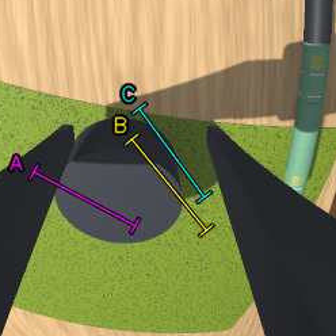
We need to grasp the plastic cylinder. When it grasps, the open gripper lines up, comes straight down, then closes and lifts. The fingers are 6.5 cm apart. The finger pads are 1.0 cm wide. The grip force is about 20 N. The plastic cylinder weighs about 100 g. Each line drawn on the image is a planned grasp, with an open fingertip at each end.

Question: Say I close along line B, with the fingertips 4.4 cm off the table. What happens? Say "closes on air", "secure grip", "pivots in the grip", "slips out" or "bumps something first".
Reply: closes on air
